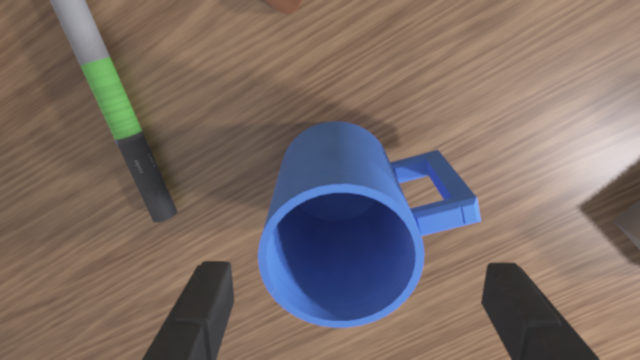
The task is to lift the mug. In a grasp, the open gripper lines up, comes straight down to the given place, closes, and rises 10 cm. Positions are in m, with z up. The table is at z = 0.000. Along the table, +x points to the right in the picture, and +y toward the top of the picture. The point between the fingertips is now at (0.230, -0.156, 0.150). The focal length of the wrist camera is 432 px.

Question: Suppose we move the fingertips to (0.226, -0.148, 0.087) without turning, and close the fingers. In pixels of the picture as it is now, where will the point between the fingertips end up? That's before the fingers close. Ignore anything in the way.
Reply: (337, 180)

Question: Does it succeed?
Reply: No.

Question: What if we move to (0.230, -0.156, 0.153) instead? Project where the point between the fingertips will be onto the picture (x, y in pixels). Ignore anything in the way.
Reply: (358, 288)

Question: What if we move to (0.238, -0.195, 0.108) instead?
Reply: (367, 304)

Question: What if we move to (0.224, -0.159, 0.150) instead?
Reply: (335, 293)

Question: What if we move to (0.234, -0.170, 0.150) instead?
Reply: (369, 323)

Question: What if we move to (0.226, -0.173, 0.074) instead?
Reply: (335, 218)

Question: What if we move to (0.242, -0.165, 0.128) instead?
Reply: (387, 267)

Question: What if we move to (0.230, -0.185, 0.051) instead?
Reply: (342, 219)
